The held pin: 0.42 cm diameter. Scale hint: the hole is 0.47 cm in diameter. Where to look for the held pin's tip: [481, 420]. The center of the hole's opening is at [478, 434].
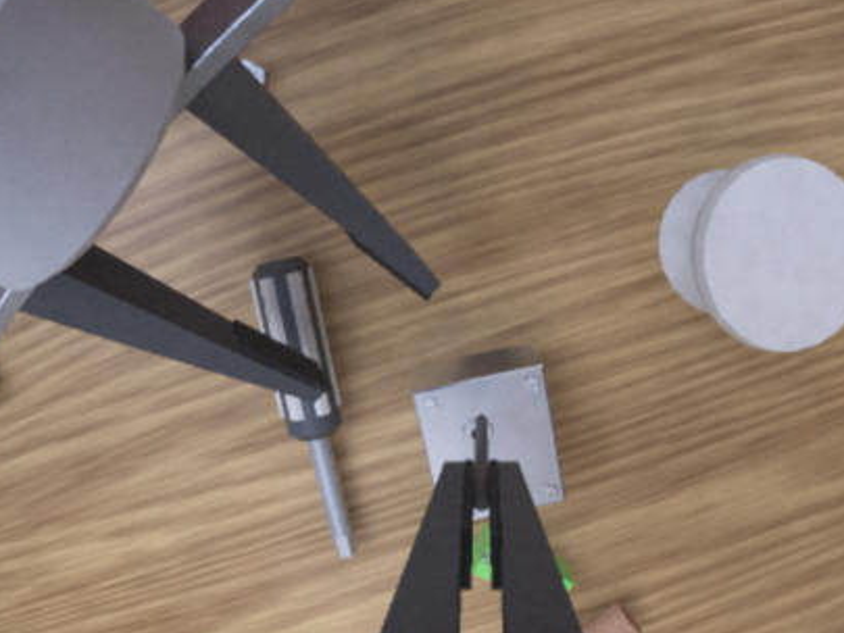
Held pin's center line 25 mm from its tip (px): [481, 447]
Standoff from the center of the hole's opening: 12.5 mm
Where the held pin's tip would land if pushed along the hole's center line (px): [478, 409]
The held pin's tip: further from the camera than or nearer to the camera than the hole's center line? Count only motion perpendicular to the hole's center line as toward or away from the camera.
Nearer
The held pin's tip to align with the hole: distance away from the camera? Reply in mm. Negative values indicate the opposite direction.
8.9
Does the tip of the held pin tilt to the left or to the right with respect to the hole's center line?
Right
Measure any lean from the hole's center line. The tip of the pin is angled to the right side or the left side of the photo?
It is angled to the right side.
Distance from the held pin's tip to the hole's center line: 9.2 mm
